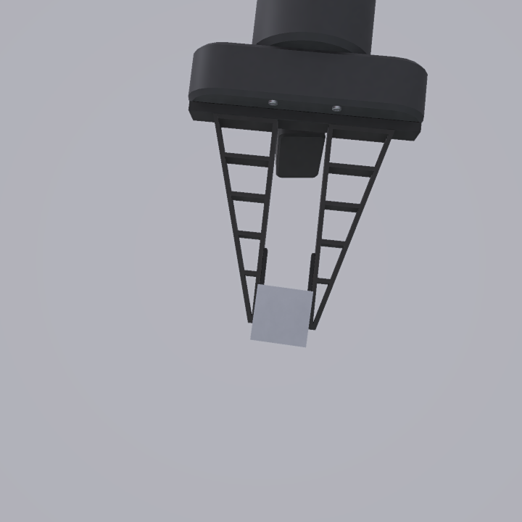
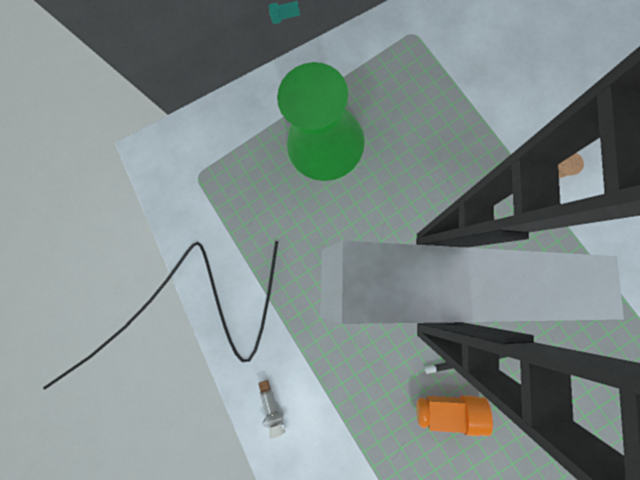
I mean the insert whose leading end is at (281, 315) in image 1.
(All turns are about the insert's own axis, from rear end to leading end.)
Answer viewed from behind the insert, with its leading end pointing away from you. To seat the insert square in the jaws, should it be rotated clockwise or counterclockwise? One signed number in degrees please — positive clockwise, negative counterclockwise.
2
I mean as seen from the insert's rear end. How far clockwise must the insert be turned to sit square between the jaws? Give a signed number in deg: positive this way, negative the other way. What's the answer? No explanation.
2
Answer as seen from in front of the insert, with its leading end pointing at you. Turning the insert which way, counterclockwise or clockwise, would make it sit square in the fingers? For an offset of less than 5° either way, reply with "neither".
neither
